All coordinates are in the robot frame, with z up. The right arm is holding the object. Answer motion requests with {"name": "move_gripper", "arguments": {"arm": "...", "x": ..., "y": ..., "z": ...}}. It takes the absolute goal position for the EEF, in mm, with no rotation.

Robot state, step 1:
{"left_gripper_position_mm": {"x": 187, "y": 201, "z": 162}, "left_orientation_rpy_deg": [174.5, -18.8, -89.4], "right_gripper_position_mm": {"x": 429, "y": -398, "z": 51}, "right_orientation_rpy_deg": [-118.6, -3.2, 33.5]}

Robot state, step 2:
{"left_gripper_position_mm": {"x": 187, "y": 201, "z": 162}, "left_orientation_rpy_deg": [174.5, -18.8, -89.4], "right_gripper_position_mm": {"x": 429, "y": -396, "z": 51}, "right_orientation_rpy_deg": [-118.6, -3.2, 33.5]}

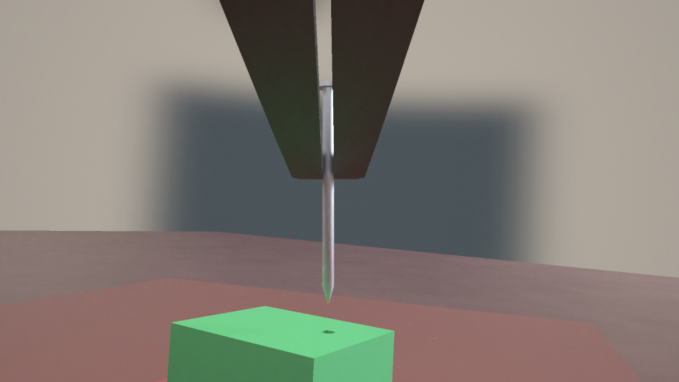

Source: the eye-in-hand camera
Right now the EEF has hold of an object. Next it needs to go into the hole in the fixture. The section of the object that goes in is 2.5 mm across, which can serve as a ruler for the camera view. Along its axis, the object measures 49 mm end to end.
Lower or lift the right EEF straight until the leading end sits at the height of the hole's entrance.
{"name": "move_gripper", "arguments": {"arm": "right", "x": 429, "y": -396, "z": 45}}
